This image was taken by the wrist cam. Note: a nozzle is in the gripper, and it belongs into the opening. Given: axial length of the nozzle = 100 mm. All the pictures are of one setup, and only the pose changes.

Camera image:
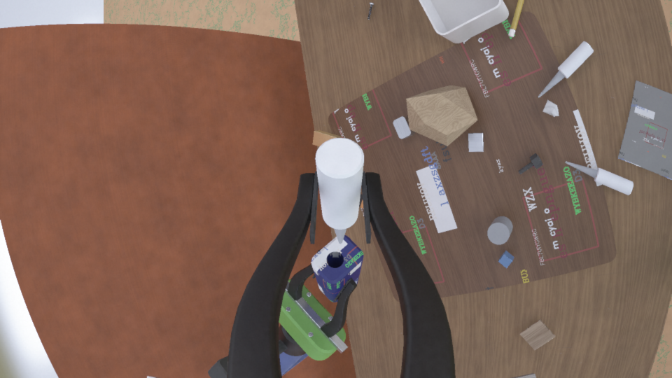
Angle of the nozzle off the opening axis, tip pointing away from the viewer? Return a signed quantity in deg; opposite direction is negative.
0
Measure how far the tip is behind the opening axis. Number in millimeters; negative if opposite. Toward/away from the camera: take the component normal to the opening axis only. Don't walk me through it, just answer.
5
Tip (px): (340, 242)
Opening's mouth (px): (335, 259)
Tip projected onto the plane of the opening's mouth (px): (340, 253)
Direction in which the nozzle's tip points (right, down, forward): [0.01, 0.46, 0.89]

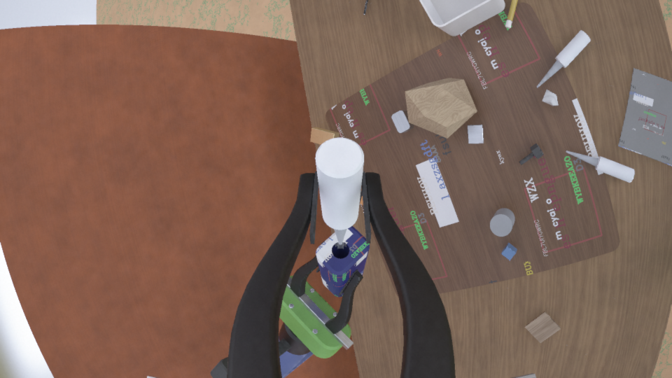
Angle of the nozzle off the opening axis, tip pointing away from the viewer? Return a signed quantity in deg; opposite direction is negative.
0
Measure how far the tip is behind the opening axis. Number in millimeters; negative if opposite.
0
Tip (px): (340, 243)
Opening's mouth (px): (340, 250)
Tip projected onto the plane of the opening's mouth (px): (340, 250)
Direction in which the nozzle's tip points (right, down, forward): [0.01, 0.47, 0.88]

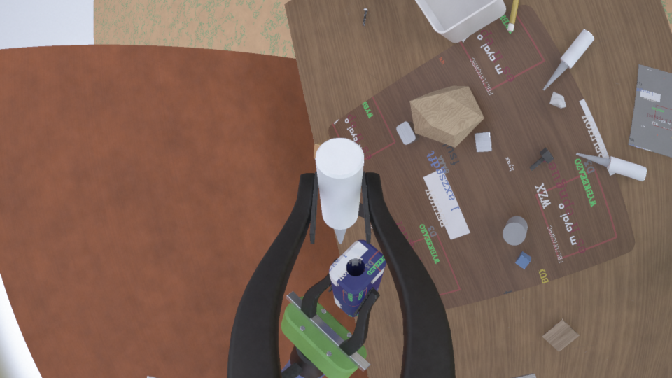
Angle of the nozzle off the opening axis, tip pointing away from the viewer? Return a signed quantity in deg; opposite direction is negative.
3
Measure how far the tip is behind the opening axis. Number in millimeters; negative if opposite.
16
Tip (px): (340, 242)
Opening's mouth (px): (355, 267)
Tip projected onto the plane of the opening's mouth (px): (340, 244)
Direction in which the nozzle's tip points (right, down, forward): [0.01, 0.46, 0.89]

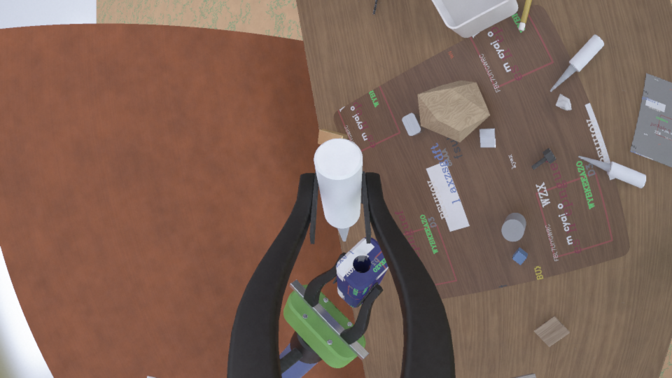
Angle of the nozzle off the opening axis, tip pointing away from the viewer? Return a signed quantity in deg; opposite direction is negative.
1
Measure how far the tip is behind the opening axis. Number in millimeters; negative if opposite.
12
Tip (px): (344, 239)
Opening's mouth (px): (362, 264)
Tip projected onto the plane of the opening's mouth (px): (344, 245)
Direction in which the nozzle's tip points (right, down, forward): [0.04, 0.44, 0.89]

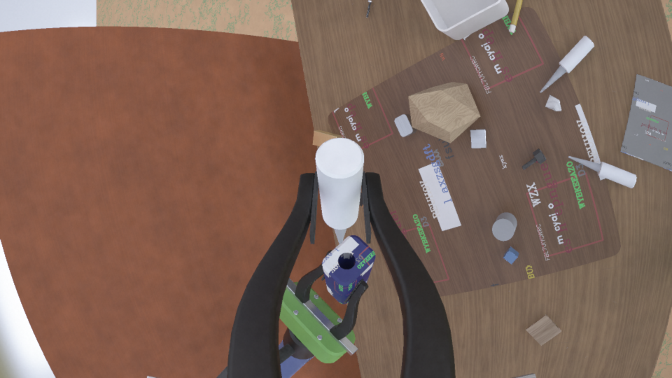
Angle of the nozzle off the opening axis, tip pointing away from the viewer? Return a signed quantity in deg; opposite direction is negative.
0
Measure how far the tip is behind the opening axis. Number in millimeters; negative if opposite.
7
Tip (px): (340, 242)
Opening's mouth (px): (346, 261)
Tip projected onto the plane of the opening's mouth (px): (340, 251)
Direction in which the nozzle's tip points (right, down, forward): [0.01, 0.46, 0.89]

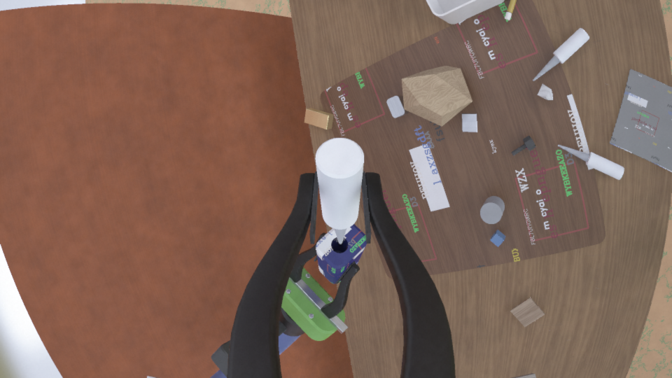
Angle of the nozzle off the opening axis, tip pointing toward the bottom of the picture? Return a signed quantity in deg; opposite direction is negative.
5
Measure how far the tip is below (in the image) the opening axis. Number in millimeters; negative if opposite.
4
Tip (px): (340, 242)
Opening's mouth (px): (339, 244)
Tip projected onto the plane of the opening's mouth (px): (339, 250)
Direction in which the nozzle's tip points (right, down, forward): [0.01, 0.46, 0.89]

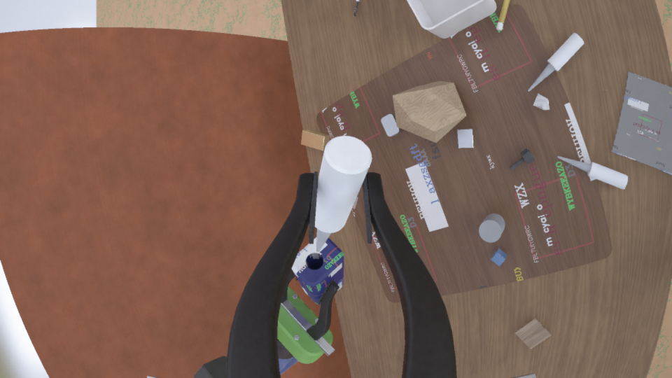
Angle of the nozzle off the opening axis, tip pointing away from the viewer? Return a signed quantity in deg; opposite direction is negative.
-2
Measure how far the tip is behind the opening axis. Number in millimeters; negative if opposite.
1
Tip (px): (317, 250)
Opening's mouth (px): (314, 261)
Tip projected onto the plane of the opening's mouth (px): (319, 258)
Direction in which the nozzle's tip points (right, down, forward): [-0.16, 0.52, 0.84]

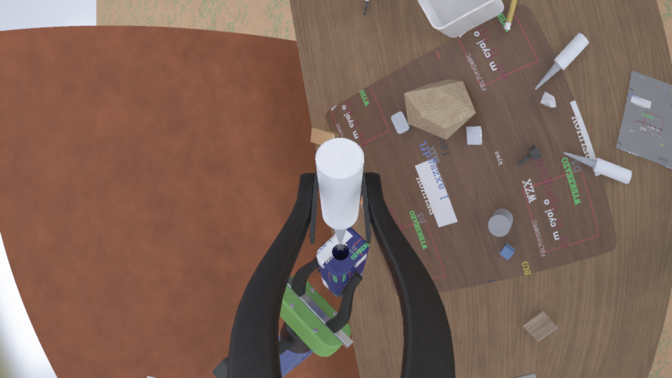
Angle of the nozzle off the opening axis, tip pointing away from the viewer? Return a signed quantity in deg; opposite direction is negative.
0
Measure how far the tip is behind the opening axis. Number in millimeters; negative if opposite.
0
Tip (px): (340, 242)
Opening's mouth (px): (340, 252)
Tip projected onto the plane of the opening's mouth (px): (340, 252)
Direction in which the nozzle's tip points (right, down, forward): [0.01, 0.46, 0.89]
